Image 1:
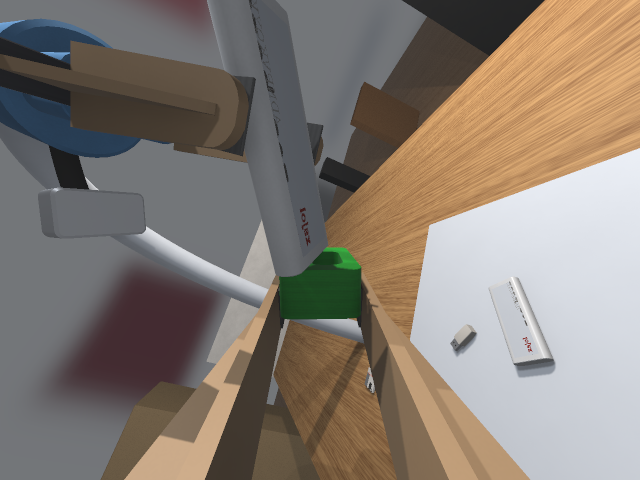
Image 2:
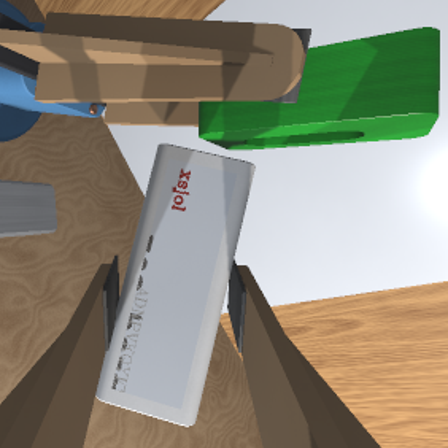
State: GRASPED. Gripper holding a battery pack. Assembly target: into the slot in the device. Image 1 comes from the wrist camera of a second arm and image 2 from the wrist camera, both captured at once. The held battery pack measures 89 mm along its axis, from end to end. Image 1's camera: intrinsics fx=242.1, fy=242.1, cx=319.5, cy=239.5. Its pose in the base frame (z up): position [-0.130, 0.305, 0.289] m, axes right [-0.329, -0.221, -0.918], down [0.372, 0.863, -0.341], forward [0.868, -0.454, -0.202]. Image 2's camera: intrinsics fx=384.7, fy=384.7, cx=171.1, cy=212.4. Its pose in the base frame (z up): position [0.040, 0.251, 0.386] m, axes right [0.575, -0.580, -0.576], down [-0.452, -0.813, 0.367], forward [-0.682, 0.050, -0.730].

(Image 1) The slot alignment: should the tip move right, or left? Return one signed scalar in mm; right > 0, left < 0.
+10
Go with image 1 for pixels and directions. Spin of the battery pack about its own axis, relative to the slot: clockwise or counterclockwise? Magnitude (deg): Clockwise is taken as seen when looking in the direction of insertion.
Clockwise, 23°
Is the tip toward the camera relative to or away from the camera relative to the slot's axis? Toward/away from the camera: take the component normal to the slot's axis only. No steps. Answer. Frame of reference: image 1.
Toward
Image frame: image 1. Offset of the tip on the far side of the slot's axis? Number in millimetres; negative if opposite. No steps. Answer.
-30
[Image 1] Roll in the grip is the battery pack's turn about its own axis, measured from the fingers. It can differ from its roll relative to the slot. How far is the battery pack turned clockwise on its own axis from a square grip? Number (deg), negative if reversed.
-5
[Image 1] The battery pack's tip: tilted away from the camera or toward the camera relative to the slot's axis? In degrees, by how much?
Away, 10°
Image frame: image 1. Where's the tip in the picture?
(304, 258)
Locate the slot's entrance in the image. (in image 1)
(325, 257)
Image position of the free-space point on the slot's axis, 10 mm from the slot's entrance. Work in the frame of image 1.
(325, 238)
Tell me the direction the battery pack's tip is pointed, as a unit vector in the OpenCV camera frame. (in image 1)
[0.18, 0.94, 0.28]
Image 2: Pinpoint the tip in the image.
(206, 155)
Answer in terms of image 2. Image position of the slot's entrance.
(299, 139)
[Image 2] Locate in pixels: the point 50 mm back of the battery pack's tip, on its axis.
(172, 293)
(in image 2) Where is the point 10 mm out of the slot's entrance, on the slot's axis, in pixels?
(299, 168)
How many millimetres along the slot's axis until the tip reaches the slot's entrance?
5 mm
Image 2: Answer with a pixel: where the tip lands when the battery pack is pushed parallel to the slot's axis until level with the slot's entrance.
(206, 141)
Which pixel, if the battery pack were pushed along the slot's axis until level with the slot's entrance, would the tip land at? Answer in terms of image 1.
(305, 270)
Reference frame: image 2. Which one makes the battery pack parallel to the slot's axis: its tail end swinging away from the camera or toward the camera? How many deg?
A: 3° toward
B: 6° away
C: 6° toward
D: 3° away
B
